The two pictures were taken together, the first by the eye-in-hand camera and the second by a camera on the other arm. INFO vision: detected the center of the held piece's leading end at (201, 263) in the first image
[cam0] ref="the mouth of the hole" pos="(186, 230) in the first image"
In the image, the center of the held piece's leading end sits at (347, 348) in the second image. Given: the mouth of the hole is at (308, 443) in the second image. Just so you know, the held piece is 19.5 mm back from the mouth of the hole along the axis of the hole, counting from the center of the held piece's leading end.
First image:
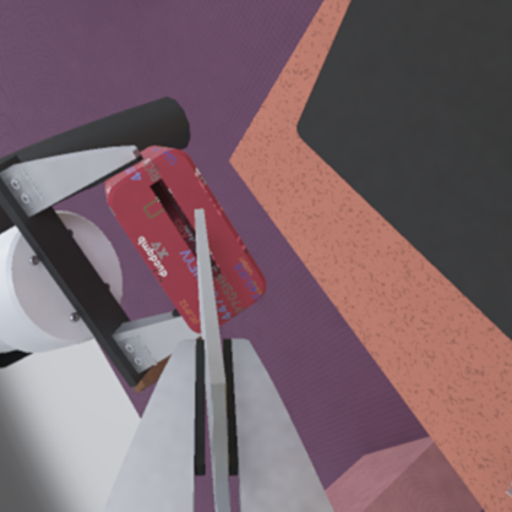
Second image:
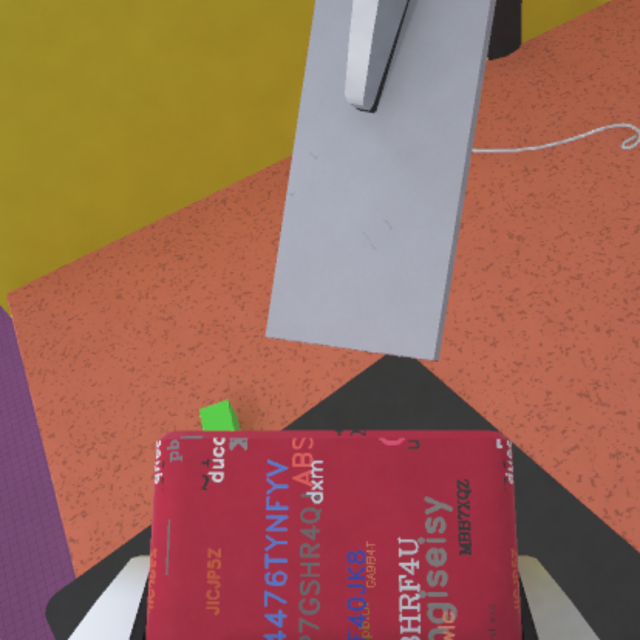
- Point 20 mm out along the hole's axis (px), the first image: (196, 240)
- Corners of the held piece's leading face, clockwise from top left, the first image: (194, 209), (203, 208), (208, 314), (200, 315)
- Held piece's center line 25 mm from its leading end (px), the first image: (205, 304)
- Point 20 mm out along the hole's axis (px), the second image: (309, 349)
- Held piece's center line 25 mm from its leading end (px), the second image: (365, 228)
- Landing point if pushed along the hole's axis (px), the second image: (347, 441)
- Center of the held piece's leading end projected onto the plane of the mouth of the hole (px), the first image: (192, 252)

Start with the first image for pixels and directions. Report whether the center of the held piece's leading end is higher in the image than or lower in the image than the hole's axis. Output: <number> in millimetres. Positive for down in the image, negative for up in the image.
8.1

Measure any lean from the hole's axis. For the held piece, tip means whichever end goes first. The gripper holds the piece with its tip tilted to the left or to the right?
The tip is tilted to the right.

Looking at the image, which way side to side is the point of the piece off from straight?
Right

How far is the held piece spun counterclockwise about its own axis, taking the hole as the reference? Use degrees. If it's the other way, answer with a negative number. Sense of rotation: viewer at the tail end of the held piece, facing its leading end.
-28

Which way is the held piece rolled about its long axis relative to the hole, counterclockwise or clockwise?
Clockwise

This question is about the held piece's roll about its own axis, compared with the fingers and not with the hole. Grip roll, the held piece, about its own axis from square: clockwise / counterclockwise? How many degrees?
1° counterclockwise

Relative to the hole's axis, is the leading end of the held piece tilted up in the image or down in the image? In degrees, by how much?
15° up

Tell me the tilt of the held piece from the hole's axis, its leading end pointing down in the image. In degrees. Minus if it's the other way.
-15

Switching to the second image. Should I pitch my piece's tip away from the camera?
No.

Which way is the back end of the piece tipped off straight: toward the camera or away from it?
The back end is tipped toward the camera.
